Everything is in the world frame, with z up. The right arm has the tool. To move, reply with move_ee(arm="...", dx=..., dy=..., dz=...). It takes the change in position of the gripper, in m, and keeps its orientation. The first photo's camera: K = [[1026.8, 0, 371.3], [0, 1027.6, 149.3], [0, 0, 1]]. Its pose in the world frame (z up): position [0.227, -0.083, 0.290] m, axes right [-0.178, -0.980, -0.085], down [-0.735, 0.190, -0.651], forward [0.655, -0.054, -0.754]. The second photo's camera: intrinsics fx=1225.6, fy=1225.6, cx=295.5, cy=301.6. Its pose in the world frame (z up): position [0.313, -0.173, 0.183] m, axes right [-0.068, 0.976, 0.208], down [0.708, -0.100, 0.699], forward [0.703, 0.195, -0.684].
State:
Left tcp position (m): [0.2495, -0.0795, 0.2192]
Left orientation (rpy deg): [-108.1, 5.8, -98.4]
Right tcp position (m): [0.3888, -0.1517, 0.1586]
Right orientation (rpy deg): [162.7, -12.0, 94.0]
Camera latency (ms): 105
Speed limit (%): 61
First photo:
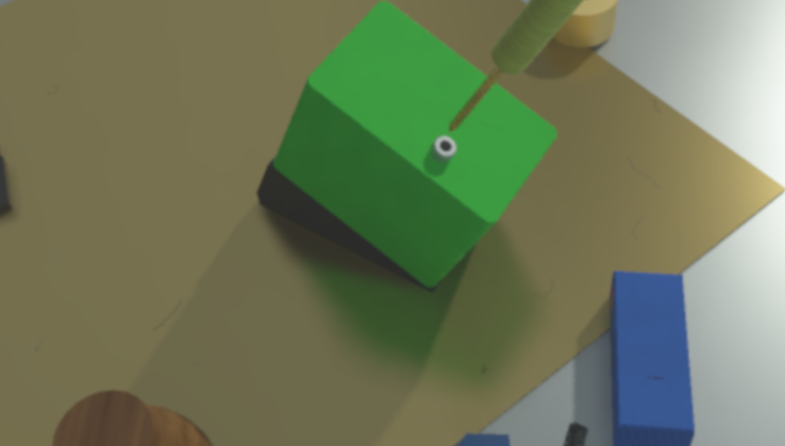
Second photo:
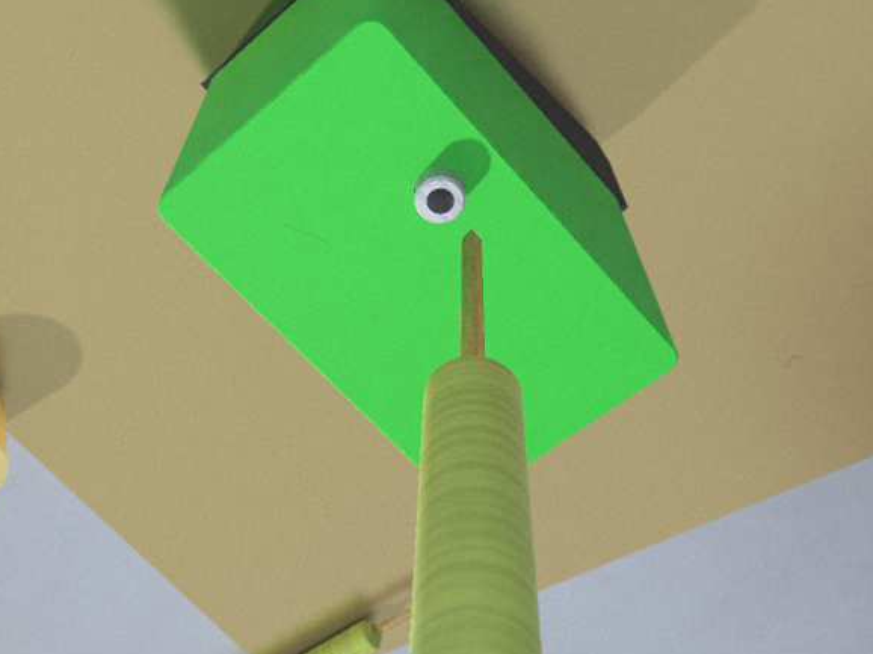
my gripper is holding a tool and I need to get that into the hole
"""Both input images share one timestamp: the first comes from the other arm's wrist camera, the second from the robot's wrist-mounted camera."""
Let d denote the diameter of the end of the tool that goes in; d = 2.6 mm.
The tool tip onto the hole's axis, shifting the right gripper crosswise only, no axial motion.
move_ee(arm="right", dx=0.0014, dy=-0.0033, dz=-0.0006)
